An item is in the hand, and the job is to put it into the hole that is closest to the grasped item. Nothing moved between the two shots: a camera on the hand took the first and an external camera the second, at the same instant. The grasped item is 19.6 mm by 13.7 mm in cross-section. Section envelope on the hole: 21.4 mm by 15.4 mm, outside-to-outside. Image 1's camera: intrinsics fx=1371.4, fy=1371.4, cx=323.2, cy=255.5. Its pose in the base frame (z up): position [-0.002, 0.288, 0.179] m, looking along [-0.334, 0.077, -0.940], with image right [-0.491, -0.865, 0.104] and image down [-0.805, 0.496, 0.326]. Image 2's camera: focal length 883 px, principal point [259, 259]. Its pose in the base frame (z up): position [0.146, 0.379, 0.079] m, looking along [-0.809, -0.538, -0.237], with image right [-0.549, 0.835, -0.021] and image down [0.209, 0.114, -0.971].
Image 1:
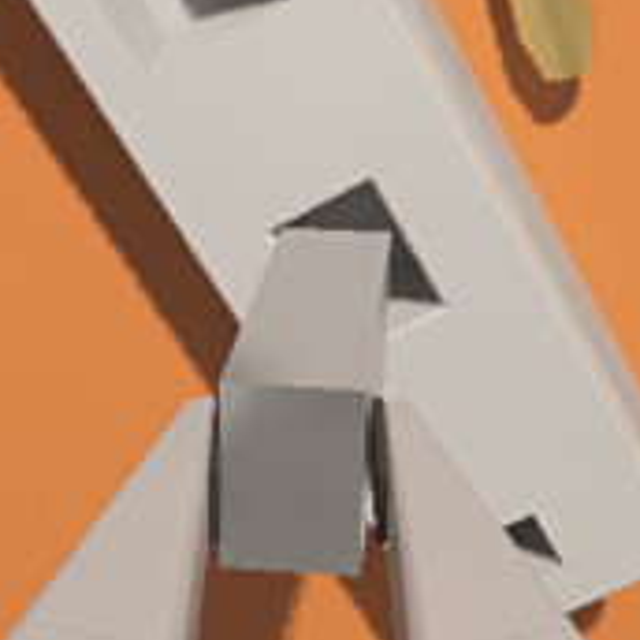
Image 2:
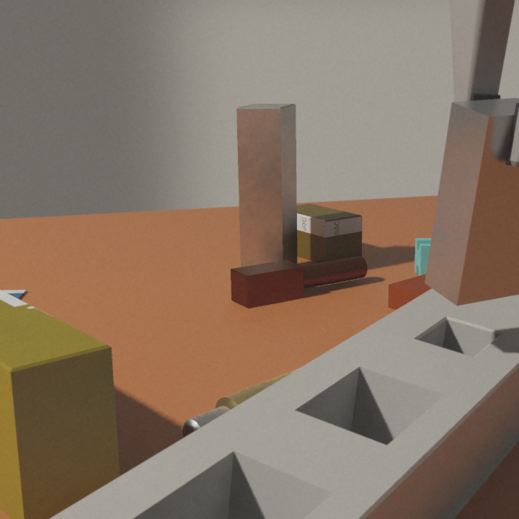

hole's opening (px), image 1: [358, 271]
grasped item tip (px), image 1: [334, 304]
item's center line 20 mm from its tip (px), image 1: [319, 366]
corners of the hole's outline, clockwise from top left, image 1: [270, 233], [370, 181], [444, 308], [347, 356]
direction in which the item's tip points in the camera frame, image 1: [0.09, -0.32, 0.94]
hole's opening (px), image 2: [459, 335]
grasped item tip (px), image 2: [471, 288]
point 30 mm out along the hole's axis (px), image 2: [477, 227]
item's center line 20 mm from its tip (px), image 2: [484, 216]
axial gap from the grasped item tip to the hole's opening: 1.5 cm
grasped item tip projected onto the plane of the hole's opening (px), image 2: [462, 341]
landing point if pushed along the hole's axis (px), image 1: [334, 259]
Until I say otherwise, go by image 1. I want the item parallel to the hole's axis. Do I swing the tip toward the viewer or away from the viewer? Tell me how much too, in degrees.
4° toward
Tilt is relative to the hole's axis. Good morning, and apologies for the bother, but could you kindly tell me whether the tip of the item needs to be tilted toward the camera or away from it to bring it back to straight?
Toward
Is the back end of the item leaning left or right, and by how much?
Left, 5°
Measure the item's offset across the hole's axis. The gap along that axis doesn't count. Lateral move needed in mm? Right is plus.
3 mm
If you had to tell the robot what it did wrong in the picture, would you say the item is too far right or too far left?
I'd say it's too far left.
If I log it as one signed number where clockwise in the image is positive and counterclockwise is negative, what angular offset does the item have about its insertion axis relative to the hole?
30°
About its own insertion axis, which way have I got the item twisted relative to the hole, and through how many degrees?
Clockwise, through 30 degrees.
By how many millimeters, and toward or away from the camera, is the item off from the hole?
2 mm toward the camera.
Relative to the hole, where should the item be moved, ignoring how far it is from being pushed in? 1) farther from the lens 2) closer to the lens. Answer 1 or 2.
1
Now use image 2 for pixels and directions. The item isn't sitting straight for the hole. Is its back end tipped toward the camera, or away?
Toward
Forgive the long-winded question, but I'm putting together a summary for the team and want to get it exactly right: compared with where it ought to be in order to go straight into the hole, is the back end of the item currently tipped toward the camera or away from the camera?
Toward
